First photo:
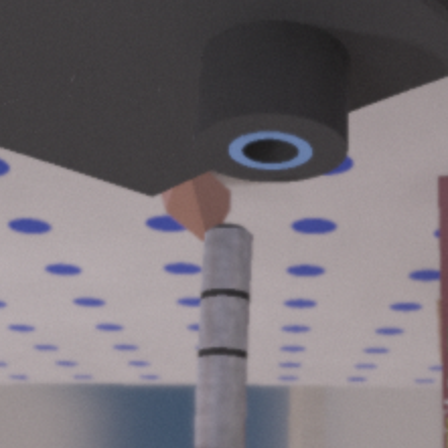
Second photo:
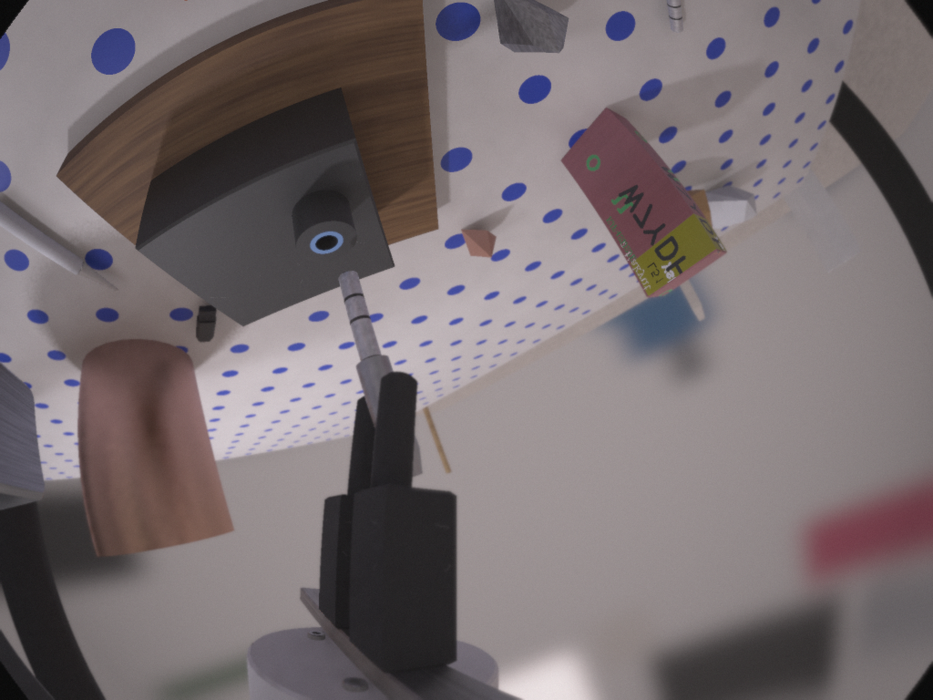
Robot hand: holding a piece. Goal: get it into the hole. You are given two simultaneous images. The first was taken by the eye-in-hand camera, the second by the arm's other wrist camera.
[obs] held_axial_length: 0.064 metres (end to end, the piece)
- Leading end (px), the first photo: (229, 229)
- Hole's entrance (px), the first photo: (270, 151)
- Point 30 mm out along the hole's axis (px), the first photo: (261, 390)
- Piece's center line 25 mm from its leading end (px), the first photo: (220, 419)
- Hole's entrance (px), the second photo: (326, 242)
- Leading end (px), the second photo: (347, 274)
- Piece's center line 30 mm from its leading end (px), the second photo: (372, 362)
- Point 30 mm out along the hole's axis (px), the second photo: (346, 330)
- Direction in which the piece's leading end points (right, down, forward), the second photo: [-0.36, -0.90, 0.24]
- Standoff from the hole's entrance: 7 mm
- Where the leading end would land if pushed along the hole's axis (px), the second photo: (343, 256)
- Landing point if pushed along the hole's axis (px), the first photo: (232, 179)

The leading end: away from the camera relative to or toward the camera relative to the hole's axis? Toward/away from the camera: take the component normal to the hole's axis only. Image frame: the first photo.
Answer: Away

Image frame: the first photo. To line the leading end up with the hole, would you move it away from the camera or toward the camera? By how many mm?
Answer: Toward, 9 mm

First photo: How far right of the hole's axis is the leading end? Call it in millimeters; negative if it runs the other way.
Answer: -5

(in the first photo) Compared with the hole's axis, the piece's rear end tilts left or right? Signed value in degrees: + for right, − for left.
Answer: -1

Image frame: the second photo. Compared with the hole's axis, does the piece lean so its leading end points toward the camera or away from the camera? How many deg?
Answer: Toward, 1 degree

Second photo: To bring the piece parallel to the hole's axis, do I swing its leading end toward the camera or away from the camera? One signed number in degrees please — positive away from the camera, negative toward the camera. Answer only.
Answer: 1
